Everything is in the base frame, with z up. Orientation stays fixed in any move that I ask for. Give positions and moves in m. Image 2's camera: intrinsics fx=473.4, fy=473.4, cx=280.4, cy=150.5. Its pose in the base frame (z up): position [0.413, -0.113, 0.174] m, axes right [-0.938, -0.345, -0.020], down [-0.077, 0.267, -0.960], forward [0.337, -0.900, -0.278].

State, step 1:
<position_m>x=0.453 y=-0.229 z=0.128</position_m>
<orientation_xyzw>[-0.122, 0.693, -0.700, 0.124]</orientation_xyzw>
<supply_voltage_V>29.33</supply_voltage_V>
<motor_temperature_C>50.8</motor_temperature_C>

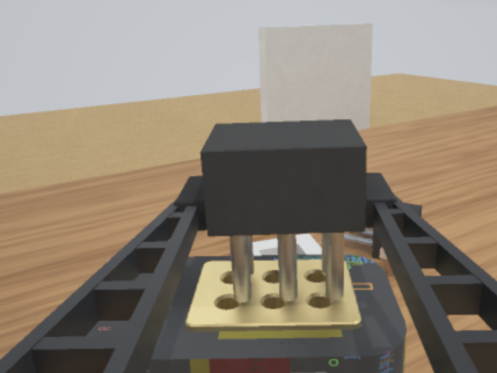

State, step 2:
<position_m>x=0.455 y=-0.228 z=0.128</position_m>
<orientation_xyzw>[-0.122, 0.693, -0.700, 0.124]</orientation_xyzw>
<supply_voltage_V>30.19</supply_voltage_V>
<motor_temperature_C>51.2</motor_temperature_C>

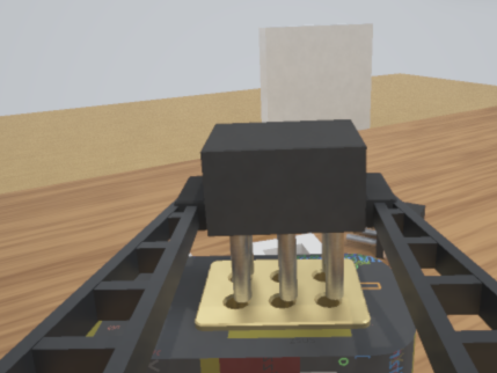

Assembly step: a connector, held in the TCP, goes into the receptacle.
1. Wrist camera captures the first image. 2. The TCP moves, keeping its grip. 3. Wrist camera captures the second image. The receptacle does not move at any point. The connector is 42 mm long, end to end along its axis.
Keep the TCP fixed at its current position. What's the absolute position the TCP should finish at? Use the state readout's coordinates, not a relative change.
x=0.455 y=-0.228 z=0.128
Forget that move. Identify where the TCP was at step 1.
x=0.453 y=-0.229 z=0.128
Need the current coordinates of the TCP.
x=0.455 y=-0.228 z=0.128
